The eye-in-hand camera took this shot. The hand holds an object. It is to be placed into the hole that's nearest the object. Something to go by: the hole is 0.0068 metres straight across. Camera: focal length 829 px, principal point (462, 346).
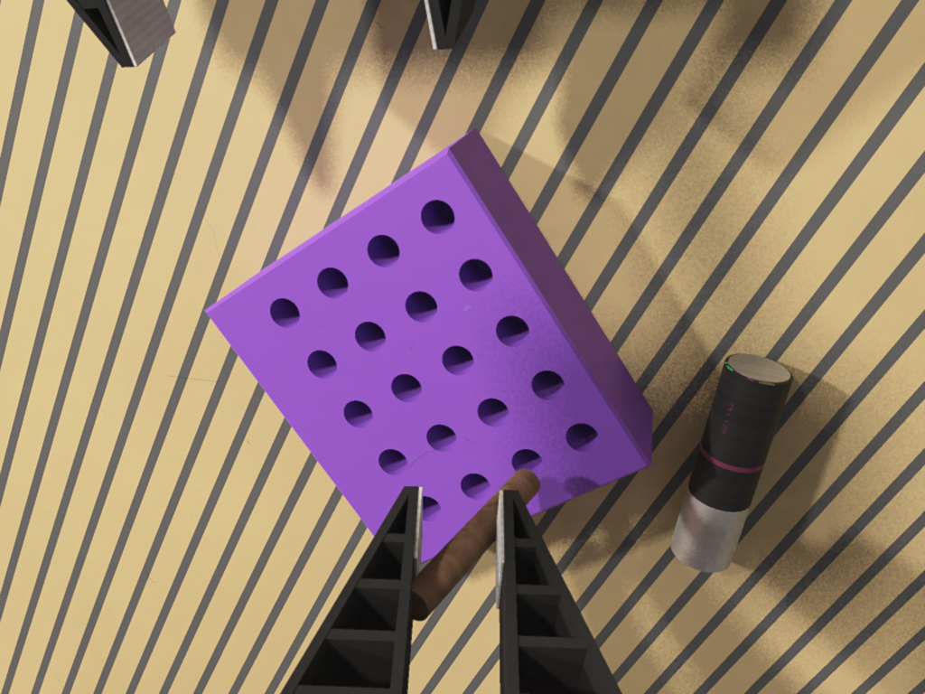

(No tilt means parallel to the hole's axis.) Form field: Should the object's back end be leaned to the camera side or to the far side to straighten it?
The back end should be leaned 5° to the camera side.

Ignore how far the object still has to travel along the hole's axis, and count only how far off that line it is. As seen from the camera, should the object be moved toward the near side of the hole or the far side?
far

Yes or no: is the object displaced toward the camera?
Yes
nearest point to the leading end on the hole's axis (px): (521, 484)

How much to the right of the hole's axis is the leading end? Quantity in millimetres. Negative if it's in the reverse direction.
1.0

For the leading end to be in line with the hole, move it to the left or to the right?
left
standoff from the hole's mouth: 8.4 mm
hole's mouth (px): (527, 462)
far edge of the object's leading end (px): (524, 493)
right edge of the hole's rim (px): (542, 467)
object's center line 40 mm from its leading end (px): (419, 599)
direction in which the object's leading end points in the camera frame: [0.51, -0.36, 0.78]
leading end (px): (527, 481)
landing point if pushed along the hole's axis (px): (532, 460)

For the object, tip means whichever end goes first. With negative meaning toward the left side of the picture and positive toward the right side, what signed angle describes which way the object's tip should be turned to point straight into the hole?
-17°

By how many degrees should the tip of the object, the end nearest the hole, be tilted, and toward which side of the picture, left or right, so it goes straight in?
17° to the left
